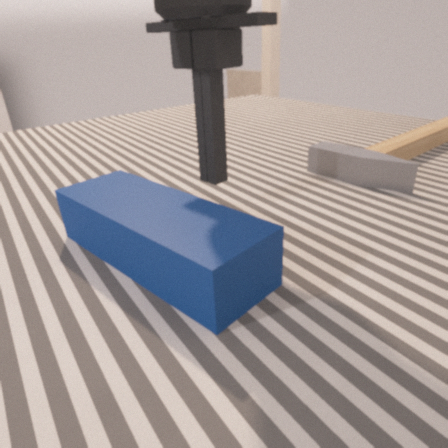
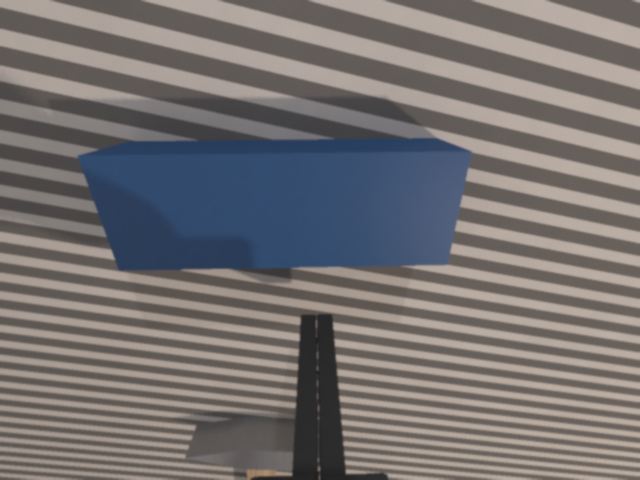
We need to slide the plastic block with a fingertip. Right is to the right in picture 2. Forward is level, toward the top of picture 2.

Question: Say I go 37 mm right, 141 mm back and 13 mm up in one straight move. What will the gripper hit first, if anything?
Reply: Nothing
